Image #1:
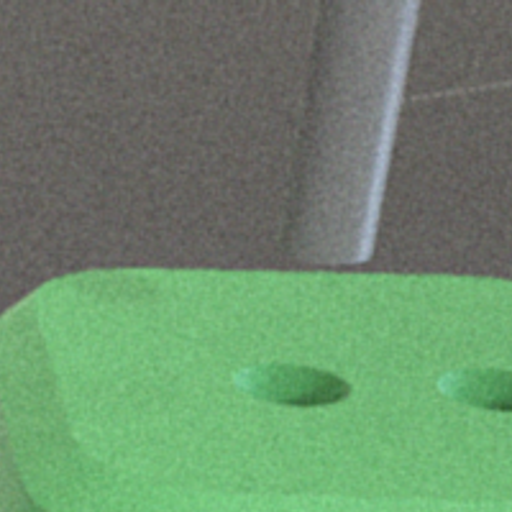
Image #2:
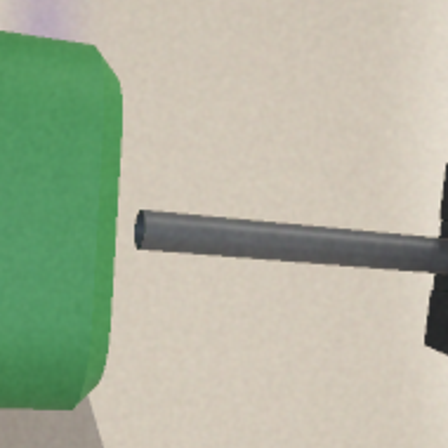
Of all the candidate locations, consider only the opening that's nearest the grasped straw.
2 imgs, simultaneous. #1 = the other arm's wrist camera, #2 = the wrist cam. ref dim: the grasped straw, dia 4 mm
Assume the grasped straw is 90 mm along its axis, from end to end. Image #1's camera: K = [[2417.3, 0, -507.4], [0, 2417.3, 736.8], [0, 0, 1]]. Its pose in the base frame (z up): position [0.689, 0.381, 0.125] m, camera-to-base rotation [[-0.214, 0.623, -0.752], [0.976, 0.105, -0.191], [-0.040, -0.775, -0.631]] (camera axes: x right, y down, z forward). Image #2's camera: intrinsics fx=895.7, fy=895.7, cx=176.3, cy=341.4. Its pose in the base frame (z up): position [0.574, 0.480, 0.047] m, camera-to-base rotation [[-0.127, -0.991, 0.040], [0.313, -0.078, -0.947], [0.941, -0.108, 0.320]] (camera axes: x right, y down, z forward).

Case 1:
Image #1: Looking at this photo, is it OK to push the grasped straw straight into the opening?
Yes. It's lined up and straight, so guide it straight in.
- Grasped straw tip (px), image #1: (323, 248)
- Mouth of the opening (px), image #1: (292, 384)
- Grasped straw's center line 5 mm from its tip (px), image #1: (343, 135)
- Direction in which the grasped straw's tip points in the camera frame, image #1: [0.00, 0.86, 0.51]
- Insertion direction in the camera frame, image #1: [0.01, 0.86, 0.51]
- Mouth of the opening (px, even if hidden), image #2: (76, 223)
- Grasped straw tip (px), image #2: (139, 229)
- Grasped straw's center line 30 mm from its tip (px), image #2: (401, 252)
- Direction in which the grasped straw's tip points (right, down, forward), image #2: [-0.95, -0.05, -0.31]
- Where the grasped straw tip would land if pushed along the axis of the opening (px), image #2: (77, 224)
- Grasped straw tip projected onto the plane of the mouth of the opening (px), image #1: (299, 384)

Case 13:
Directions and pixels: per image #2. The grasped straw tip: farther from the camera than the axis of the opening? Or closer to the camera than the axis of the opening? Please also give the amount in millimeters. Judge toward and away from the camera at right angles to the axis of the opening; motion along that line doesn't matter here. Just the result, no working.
Closer, 0.4 mm
